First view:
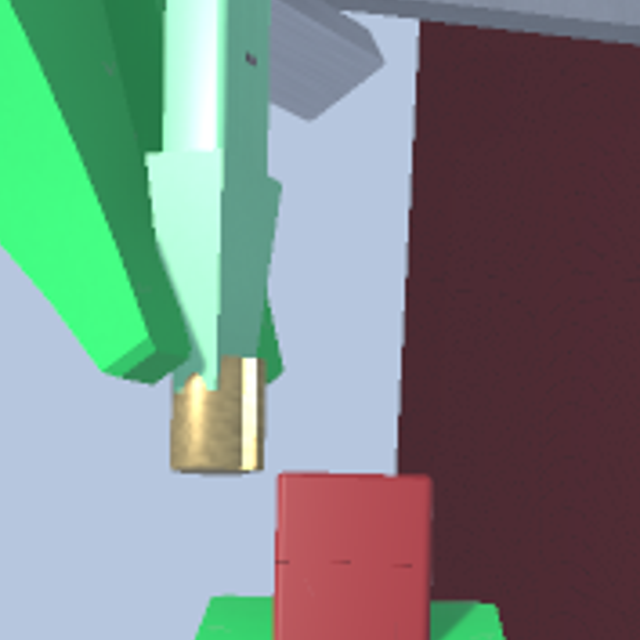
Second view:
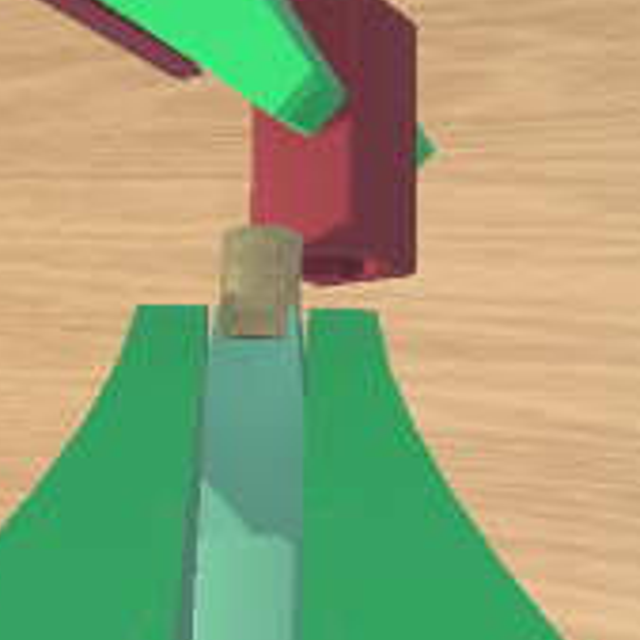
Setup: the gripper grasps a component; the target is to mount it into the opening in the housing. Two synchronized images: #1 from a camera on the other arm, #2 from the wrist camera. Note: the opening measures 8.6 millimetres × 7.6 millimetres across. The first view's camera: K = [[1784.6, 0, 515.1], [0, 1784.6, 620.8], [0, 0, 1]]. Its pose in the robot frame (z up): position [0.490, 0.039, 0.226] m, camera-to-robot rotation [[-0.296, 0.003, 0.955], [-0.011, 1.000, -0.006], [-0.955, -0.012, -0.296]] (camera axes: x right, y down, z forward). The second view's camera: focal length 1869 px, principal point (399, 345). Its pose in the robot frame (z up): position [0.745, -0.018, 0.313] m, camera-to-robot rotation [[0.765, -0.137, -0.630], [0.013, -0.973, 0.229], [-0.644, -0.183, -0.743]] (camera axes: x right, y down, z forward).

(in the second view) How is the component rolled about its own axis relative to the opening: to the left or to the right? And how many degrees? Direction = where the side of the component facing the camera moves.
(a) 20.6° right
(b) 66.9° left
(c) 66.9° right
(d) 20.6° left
a

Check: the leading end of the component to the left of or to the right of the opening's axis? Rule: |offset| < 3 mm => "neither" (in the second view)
Left

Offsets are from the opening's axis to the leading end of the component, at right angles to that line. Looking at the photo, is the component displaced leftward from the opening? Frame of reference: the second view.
Yes

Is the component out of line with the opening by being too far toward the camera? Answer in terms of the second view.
Yes
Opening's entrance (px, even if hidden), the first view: (357, 479)
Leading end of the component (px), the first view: (211, 471)
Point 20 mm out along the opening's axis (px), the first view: (363, 241)
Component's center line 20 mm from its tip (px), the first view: (215, 232)
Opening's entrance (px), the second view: (334, 266)
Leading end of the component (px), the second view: (261, 235)
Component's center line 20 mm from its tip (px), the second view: (255, 474)
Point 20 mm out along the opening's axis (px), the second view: (331, 491)
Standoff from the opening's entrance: 0 mm
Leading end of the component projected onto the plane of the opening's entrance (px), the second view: (261, 233)
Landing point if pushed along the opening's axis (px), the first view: (210, 474)
